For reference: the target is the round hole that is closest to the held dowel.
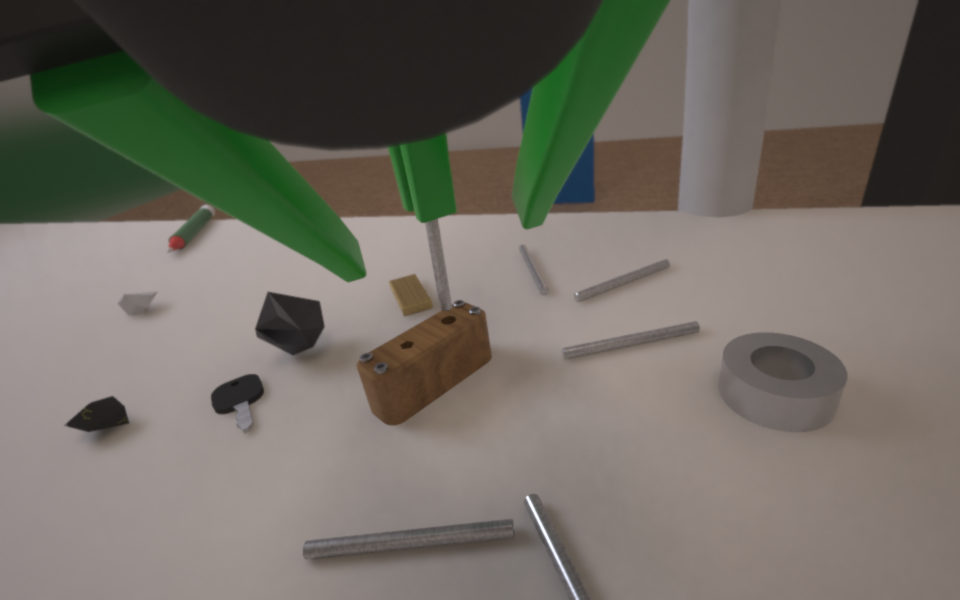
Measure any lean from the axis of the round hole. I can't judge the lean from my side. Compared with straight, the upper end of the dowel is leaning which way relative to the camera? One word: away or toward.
away
